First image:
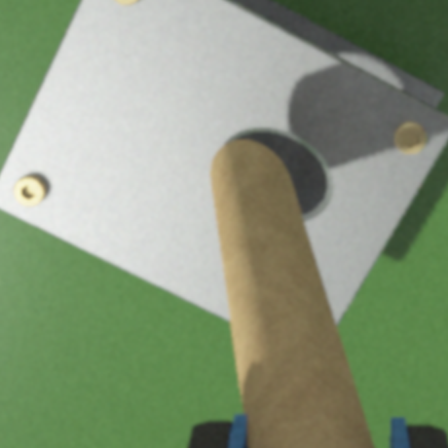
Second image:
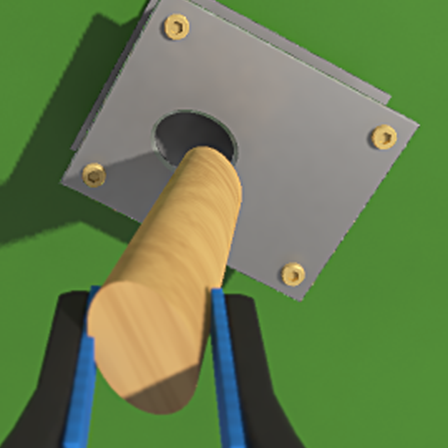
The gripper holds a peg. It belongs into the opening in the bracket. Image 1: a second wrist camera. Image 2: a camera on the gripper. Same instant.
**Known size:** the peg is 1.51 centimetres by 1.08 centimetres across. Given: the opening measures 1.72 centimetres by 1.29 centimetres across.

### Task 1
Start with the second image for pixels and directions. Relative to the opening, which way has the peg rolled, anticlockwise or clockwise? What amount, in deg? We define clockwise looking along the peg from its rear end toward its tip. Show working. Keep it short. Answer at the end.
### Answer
Across its tip, its midline runs from [193, 148] to [228, 219]
Matched to the opening, that would run from [176, 163] to [245, 204]
So it's rolled about 34° clockwise
Final answer: 34 degrees clockwise
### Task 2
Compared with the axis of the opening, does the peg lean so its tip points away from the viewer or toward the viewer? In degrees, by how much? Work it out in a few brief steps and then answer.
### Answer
Tip at [210, 183]
50 mm back along its center line: [167, 287]
If it were straight, that would be at [235, 344]
The difference has a component of 58.6 px toward the viewer
At about 7.02 px/mm, that's 58.6 / 7.02 = 8.3 mm
Its rear end leans asin(8.3 / 50) = 10° that way, so its tip points away from the viewer
Final answer: 10 degrees away
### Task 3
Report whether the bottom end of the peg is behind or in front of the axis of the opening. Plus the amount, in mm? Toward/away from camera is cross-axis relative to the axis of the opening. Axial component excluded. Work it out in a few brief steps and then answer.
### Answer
The second image: tip at [210, 183], opening at [194, 145]
The first image: tip at [252, 185], opening at [275, 176]
Let g be the gap along the axis, d the offset away from the second image's camera, and s the offset to the right in the second image
s ≈ 2.2 mm
In the second image it looks 7.5 mm out along the axis: 0.36 g + 0.93 d - 0.02 s = 7.5
In the first image it looks 1.8 mm out along the axis: 0.3 g - 0.91 d + 0.29 s = 1.8
Solving: g = 13.1 mm, d = 3.0 mm
Final answer: 3.0 mm behind
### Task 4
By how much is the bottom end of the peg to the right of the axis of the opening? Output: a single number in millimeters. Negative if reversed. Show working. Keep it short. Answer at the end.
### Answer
Tip at [210, 183], opening at [194, 145]
Gap along the axis ≈ 13.0 mm
Pushed straight in, it lands at [206, 158]
Its miss has a component of 10.6 px to the right
Scale that way ≈ 4.88 px/mm
Offset = 10.6 / 4.88 = 2.2 mm
Final answer: 2.2
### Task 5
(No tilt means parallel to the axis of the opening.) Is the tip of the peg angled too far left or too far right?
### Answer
Too far right
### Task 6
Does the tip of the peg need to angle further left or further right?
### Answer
Further left
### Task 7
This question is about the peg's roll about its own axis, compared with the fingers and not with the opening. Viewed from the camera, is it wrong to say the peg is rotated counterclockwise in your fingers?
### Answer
No
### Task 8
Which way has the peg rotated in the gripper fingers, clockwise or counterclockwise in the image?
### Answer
Counterclockwise
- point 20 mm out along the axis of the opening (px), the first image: [267, 220]
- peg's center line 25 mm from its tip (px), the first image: [273, 277]
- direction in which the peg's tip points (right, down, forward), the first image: [-0.15, -0.41, 0.90]
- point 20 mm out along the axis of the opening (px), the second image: [199, 185]
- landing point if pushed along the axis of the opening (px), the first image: [258, 159]
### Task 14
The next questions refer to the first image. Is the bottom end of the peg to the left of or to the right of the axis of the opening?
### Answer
left
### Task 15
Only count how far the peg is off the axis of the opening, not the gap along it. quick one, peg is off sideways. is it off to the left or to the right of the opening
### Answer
to the left
